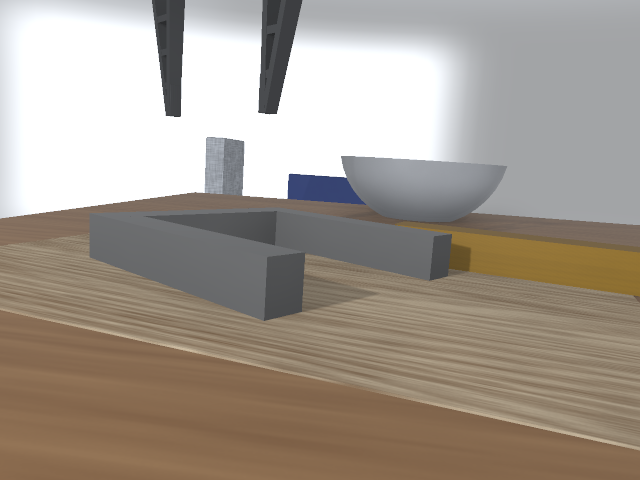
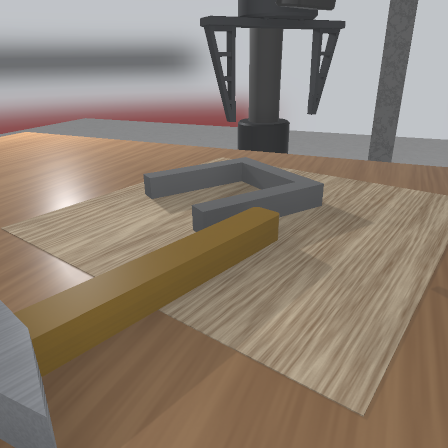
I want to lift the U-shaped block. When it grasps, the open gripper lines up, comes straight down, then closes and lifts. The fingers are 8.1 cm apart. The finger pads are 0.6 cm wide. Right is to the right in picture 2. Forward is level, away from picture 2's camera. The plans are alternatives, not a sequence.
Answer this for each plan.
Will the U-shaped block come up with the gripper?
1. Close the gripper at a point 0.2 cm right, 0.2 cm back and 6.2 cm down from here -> Yes
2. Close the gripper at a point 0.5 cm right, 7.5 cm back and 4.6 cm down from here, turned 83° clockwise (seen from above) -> No
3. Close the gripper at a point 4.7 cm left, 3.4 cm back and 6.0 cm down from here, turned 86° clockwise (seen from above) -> No
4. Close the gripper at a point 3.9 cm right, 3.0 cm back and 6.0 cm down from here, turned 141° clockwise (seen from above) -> No
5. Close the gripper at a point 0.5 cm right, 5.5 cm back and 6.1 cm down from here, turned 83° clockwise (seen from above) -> Yes
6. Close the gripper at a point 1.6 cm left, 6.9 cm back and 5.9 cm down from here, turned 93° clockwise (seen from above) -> Yes
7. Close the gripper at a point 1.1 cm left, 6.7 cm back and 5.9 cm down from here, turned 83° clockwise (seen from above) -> Yes
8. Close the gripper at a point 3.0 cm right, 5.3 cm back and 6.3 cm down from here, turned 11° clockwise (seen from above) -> No
